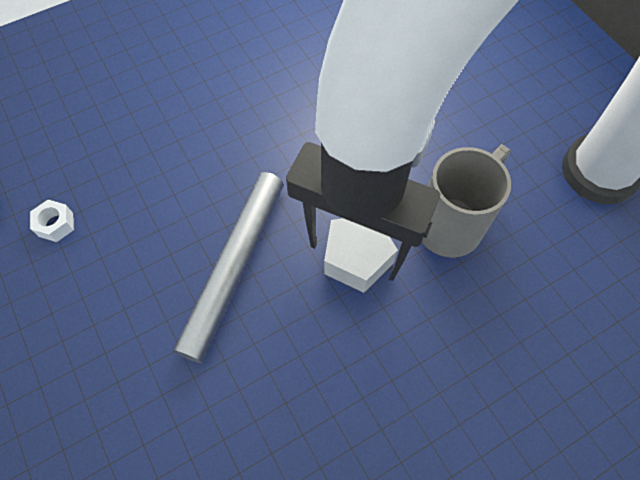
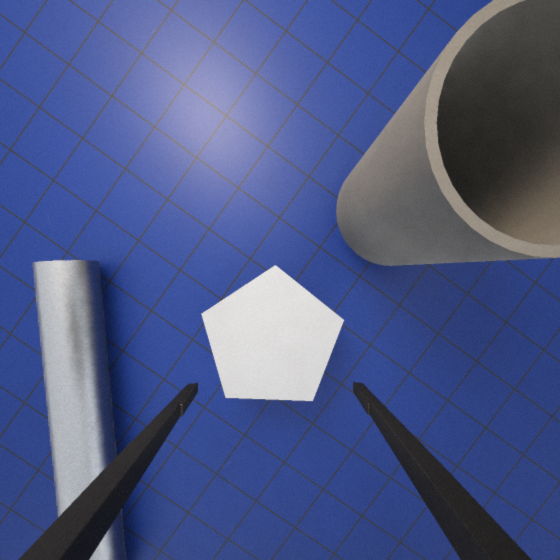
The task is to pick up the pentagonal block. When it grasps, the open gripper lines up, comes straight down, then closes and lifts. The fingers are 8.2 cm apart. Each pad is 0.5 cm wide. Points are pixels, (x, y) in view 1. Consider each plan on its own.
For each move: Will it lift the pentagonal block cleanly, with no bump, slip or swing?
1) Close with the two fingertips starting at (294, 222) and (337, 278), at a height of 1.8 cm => No
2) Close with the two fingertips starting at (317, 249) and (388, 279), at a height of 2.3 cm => Yes
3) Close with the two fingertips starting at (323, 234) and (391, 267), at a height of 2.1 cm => Yes
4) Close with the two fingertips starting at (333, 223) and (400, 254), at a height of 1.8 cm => No
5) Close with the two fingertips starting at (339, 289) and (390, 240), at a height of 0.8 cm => Yes
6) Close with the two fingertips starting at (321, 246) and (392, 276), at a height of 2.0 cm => Yes
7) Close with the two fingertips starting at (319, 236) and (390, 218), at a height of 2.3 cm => Yes
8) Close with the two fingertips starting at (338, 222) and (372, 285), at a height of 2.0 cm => Yes
